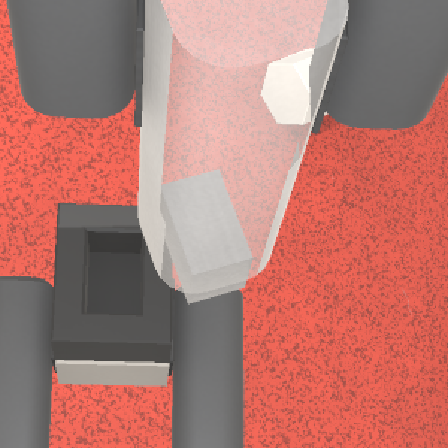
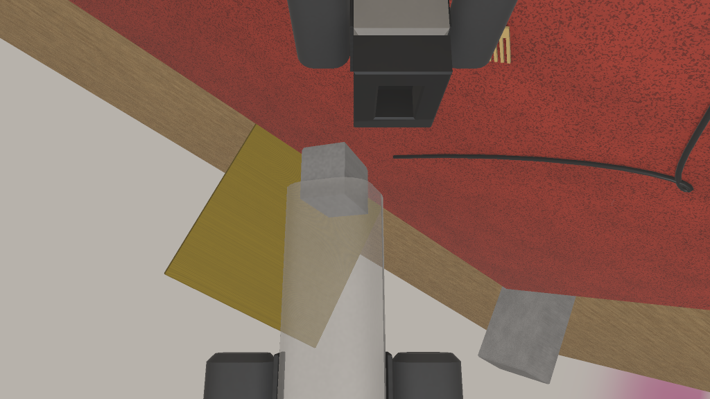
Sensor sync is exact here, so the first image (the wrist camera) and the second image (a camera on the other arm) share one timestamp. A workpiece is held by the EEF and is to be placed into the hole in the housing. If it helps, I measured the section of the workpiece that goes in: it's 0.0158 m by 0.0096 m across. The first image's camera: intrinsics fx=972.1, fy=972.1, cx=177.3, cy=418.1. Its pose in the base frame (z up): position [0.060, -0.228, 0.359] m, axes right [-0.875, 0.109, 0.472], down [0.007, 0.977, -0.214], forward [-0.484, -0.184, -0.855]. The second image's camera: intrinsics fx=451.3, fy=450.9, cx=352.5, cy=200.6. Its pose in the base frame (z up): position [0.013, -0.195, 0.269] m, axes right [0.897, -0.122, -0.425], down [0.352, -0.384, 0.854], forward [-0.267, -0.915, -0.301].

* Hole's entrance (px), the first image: (113, 271)
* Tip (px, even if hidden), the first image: (200, 255)
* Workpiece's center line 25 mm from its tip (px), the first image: (214, 173)
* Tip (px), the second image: (336, 157)
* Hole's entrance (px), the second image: (397, 104)
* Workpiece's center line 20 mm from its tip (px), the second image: (335, 246)
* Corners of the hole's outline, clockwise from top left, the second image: (378, 87), (422, 87), (413, 118), (375, 118)
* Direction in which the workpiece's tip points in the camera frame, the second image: [0.00, -0.96, 0.29]
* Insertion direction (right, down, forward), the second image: [0.00, -0.96, 0.27]
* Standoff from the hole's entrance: 15.7 mm
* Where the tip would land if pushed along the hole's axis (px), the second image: (337, 94)
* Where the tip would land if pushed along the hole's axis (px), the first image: (193, 296)

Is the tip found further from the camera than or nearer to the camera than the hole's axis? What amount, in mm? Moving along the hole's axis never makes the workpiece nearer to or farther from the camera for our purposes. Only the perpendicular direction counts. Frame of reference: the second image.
5.1 mm nearer

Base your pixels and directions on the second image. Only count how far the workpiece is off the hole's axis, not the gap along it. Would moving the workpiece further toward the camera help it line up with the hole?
No

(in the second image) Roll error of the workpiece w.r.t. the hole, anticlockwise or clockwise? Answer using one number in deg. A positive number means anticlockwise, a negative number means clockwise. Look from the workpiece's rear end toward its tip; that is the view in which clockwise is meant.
19

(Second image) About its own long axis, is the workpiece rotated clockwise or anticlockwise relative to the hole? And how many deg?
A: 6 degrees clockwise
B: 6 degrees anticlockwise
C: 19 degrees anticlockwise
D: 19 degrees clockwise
C

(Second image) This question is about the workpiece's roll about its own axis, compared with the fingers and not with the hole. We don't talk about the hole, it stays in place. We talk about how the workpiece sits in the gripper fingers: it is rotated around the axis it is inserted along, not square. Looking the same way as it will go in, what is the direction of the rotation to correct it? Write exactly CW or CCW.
CW

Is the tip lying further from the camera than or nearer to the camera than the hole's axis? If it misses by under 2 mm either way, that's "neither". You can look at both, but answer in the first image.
Nearer

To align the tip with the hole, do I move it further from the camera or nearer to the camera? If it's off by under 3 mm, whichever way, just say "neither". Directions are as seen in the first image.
Further
